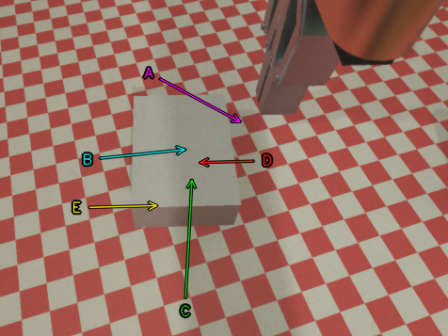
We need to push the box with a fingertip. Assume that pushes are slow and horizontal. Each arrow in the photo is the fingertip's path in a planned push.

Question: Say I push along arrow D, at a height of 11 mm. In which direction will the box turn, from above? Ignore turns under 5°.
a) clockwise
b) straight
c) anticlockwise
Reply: b
